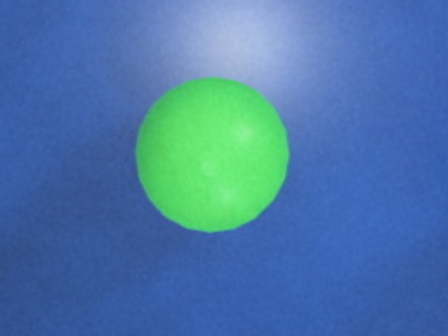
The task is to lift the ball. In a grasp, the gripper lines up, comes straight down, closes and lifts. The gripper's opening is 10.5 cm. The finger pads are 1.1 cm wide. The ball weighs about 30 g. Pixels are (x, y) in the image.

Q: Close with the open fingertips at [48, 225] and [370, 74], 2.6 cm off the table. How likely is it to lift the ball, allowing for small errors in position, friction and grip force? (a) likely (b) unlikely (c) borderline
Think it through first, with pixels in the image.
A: Way in: clear.
The fingers overlap it by 1.9 cm from their tips.
Width at the pads: 4.3 cm
Once gripped, the pads press on it about 10° from head-on.
Weight: about 30 g
Center of mass: [212, 152], 0.2 cm horizontally from the middle of where it's gripped
The pads can hold that.
Answer: a
